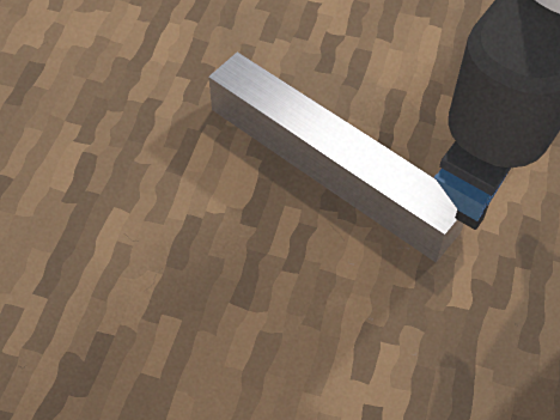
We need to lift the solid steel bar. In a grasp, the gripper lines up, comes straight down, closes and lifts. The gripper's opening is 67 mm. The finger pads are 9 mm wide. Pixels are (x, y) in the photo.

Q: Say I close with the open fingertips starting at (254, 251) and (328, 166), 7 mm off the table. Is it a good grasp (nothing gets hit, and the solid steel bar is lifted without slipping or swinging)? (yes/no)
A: no
